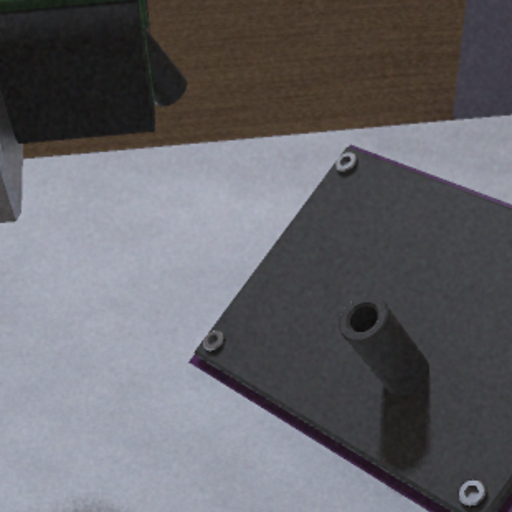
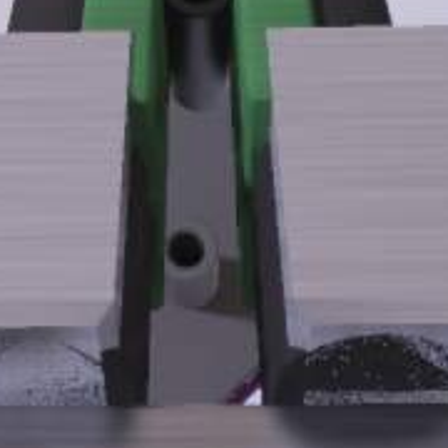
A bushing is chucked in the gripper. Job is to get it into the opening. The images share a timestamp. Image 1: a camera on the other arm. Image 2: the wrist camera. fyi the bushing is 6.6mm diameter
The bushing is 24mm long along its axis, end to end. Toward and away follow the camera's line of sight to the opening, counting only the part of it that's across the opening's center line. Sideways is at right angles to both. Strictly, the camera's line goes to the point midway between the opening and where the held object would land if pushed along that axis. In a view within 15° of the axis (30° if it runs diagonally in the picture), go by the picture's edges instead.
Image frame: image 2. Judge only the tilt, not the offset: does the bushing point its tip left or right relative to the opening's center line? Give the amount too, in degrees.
0 degrees

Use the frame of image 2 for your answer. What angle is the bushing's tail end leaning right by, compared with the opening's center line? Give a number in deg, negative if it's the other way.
0

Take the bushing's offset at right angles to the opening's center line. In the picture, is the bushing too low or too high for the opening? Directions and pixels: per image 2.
It's too low in the picture.

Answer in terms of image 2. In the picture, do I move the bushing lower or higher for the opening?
Move it higher in the picture.
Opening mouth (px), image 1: [362, 317]
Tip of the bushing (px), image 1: [170, 90]
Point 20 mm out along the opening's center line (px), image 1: [326, 271]
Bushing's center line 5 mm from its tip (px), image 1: [154, 71]
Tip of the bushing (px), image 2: [199, 84]
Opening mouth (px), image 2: [186, 249]
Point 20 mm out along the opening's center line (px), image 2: [184, 221]
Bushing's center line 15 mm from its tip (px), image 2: [198, 25]
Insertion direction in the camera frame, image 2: [0.04, 0.39, 0.92]
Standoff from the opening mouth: 82.8 mm
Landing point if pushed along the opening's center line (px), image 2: [201, 254]
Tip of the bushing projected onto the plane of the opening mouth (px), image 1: [359, 328]

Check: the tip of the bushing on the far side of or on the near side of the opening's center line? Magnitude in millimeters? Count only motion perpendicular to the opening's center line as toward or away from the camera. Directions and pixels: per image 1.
Near side, 2.1 mm

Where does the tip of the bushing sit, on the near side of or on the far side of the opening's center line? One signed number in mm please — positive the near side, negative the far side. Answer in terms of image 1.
2.1

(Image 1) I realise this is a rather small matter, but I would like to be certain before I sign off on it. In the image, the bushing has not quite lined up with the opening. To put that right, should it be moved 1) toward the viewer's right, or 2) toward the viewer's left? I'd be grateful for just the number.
1

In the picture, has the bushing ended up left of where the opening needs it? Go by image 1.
Yes
